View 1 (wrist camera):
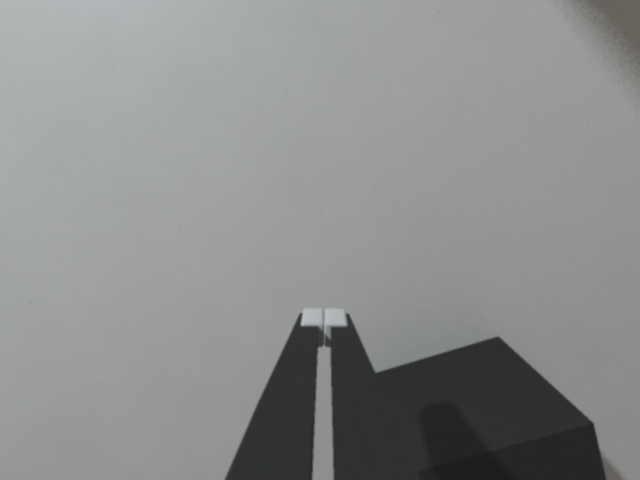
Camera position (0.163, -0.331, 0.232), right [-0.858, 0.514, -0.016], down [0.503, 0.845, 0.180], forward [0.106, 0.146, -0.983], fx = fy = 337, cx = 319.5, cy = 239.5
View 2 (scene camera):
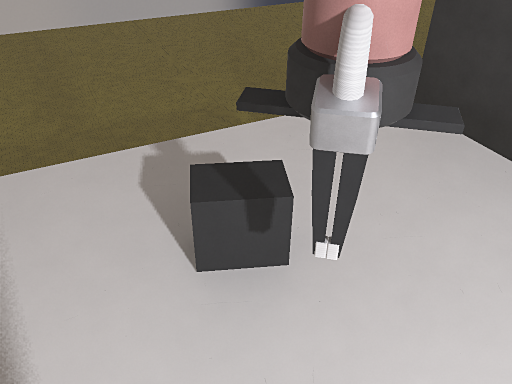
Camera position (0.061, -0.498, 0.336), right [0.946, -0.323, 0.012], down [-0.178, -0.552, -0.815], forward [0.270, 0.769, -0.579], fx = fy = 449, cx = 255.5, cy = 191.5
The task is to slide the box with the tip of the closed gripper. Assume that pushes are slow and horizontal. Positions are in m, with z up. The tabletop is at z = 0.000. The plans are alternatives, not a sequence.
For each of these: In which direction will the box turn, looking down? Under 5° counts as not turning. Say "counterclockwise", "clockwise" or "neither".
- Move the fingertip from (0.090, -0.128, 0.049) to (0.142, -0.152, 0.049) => counterclockwise
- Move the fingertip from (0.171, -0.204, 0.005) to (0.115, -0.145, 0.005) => clockwise
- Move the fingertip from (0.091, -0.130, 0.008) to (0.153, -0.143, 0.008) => neither
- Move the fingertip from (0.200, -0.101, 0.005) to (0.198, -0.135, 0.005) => clockwise
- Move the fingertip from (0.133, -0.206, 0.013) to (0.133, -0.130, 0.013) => clockwise
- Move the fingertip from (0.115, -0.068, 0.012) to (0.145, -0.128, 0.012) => counterclockwise
